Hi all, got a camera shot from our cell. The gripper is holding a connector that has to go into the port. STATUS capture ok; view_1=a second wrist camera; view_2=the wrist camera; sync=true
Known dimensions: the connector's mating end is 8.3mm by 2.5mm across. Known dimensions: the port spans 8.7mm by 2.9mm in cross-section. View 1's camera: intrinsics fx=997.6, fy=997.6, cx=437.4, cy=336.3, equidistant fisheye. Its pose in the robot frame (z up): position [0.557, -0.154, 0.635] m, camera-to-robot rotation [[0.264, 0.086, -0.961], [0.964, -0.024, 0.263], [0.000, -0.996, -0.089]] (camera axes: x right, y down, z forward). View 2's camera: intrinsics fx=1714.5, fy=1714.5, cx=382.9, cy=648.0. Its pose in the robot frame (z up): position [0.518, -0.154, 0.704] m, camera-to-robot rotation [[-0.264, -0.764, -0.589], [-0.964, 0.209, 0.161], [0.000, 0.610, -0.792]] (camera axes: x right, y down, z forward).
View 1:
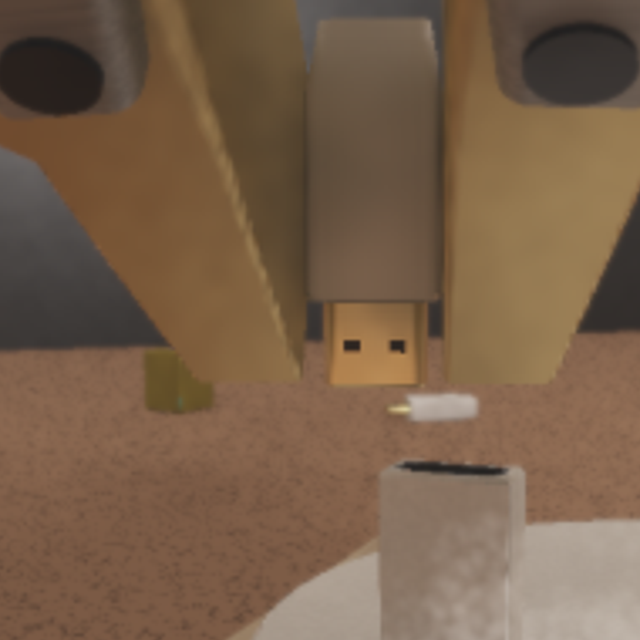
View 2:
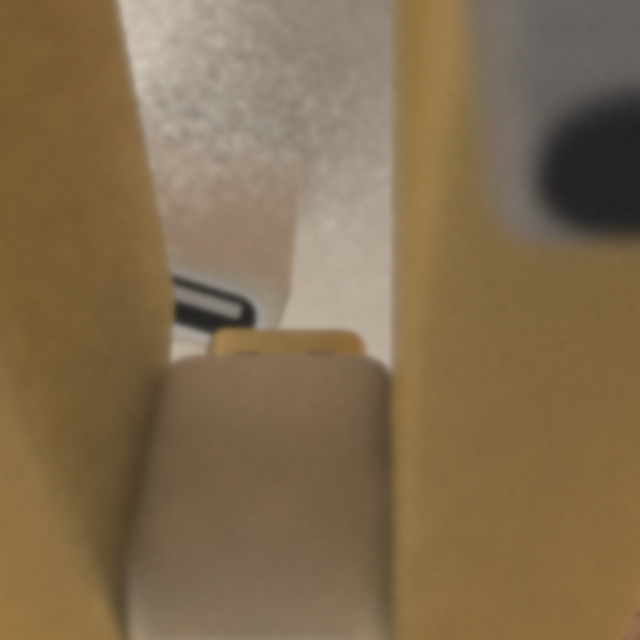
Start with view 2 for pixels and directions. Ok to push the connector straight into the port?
No. Turn the connector 19° clockwise, as seen from its back end. Shift the connector 6 mm left and 2 mm to the far side. Then slide it straight in.
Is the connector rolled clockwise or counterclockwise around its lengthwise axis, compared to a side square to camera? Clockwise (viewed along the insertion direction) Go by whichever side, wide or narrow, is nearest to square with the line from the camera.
Counterclockwise
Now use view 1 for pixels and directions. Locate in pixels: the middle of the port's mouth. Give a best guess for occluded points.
(452, 468)
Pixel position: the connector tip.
(375, 385)
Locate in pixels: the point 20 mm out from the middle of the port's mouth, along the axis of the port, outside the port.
(452, 224)
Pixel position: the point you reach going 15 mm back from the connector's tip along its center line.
(375, 199)
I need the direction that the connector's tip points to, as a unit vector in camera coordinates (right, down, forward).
[0.00, 1.00, 0.09]
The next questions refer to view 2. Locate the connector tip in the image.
(286, 348)
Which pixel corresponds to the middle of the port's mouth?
(181, 301)
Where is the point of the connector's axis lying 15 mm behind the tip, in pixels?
(272, 506)
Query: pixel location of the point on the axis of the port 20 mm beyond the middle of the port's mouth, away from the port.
(140, 496)
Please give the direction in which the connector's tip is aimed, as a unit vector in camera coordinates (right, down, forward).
[0.00, -0.61, 0.79]
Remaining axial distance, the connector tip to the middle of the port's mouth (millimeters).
7 mm
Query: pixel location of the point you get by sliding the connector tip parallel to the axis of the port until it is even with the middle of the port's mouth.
(292, 288)
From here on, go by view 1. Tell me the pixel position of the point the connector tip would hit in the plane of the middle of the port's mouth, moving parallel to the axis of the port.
(376, 470)
